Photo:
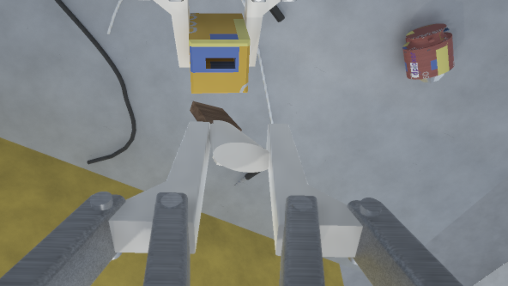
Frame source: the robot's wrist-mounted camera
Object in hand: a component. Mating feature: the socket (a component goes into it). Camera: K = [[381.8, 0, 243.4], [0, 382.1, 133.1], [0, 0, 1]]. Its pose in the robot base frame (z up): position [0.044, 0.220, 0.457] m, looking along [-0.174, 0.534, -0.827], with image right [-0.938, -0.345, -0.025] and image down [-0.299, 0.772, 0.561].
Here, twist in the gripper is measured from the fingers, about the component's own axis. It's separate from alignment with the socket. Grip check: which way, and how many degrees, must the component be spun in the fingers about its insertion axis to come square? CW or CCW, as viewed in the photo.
CCW 19°

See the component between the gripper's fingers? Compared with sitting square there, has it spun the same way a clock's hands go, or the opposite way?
It has spun the same way as a clock's hands, by 19°.

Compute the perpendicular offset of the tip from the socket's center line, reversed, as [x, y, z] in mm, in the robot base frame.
[-7.3, -2.4, -1.0]

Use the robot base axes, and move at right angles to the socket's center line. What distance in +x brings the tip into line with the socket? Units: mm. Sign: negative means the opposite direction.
-7.3

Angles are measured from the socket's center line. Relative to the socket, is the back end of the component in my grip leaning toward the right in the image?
Yes

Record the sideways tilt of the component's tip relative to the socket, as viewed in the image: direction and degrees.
Left, 15°

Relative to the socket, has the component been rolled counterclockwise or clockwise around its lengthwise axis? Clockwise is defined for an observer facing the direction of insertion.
clockwise

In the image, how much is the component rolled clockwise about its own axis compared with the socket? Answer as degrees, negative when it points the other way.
22

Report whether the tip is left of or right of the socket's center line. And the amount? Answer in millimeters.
left, 7.7 mm

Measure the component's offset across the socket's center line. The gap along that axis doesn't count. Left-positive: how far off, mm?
7.7 mm

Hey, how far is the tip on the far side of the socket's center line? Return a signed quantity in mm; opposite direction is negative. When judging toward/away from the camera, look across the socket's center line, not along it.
-0.5

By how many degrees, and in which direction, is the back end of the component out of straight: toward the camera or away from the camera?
10°, toward the camera

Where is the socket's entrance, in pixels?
[220, 63]

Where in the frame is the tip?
[206, 108]

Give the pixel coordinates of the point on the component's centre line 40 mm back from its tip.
[242, 154]

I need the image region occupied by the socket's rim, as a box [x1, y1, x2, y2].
[205, 57, 235, 68]

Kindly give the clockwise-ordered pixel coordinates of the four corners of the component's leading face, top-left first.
[193, 100], [221, 108], [218, 116], [190, 109]

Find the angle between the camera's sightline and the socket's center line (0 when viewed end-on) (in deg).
24°

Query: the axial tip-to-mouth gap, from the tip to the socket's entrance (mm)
41.7 mm

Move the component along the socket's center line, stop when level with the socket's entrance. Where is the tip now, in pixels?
[204, 63]

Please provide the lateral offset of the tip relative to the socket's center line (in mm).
7.7 mm
